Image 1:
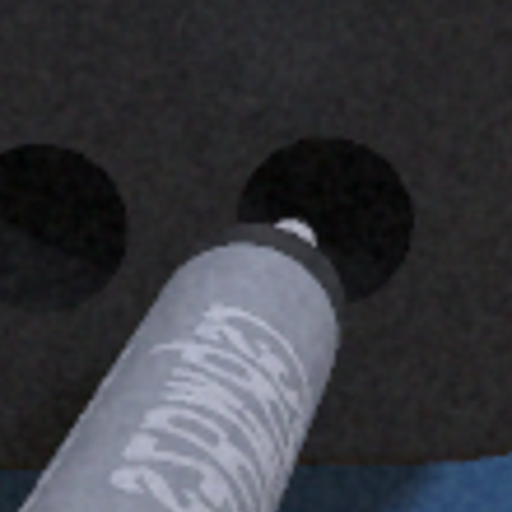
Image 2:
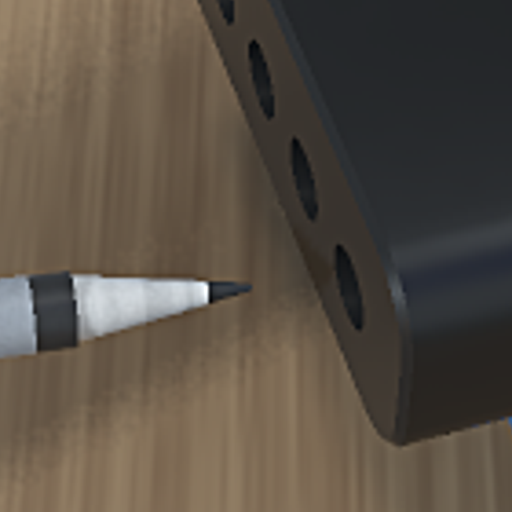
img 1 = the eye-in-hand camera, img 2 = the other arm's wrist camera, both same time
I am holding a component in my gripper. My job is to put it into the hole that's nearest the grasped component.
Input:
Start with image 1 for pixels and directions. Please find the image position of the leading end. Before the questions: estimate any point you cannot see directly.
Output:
(301, 225)
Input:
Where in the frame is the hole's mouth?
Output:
(324, 222)
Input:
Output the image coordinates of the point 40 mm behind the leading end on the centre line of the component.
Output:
(194, 433)
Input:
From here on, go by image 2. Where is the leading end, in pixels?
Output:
(250, 287)
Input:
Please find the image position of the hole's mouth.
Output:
(349, 287)
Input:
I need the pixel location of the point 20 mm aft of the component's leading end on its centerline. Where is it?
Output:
(65, 310)
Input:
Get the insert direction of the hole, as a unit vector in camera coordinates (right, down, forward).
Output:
[0.96, -0.22, 0.20]
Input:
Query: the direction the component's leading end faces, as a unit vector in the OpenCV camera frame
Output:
[0.98, -0.11, 0.17]
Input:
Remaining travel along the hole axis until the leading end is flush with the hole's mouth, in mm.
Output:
11 mm
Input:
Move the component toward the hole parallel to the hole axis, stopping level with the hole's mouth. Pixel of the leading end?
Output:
(346, 263)
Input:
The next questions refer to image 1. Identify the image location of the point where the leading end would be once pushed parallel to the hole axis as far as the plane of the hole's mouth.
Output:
(300, 175)
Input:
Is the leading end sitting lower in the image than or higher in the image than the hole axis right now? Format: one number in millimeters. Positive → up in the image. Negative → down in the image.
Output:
3
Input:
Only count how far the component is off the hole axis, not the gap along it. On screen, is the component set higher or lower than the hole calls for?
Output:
higher
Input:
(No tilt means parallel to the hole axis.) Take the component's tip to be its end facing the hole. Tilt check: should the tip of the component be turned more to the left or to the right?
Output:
left
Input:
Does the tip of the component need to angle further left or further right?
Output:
Further left
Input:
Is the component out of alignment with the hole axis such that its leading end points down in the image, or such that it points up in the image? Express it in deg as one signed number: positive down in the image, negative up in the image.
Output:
2
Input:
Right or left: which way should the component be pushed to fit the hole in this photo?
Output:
It should be pushed to the right.
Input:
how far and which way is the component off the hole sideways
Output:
1 mm left
